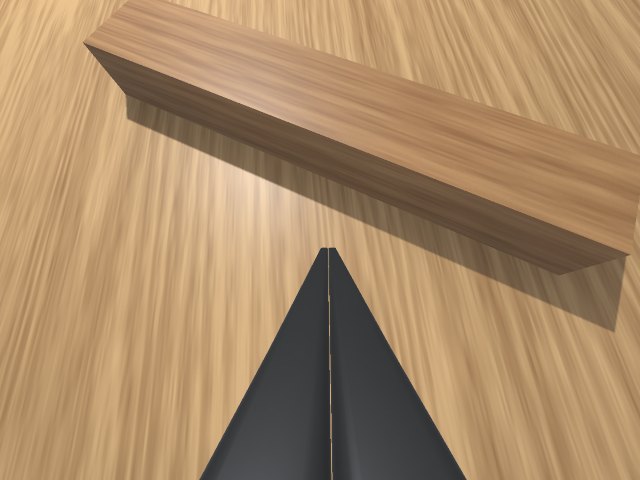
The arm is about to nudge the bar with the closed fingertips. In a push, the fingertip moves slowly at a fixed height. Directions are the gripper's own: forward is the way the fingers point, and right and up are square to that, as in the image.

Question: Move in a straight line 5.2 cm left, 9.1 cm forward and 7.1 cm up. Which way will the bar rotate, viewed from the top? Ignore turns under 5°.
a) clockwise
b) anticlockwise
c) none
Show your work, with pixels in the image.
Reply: The push goes from (328, 258) to (226, 48).
In the image, it goes mostly up.
The center of mass is at (326, 118). Projected to the push's height, it's at (326, 105).
The push's line passes left of the center of mass.
Pushing up, left of the center of mass, turns it clockwise.
Answer: a

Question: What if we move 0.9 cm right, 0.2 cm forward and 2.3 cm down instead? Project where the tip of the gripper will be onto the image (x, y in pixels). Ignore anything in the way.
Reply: (349, 300)

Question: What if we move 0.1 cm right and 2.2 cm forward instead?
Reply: (330, 229)
